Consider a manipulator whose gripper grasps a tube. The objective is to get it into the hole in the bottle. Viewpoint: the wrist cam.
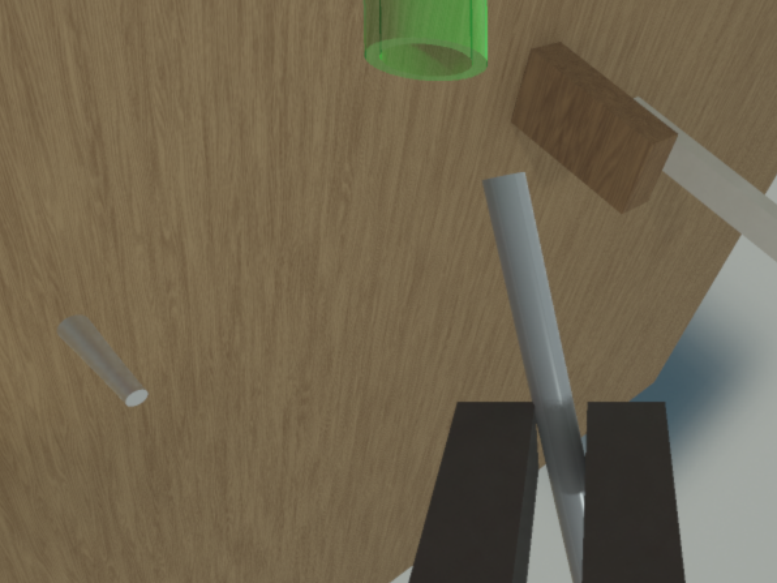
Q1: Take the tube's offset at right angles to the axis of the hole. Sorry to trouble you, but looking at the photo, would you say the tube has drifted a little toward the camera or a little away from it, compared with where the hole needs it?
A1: away
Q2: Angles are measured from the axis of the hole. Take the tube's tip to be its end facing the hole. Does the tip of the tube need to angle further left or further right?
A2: Further right
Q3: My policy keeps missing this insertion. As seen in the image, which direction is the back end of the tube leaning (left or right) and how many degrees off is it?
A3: Right, 13 degrees
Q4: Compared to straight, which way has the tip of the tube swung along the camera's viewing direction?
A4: Toward the camera
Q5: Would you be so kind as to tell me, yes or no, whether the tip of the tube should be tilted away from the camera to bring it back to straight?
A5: Yes
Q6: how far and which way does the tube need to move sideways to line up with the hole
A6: 9 mm left
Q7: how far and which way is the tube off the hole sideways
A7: 9 mm right
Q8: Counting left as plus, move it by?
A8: 9 mm
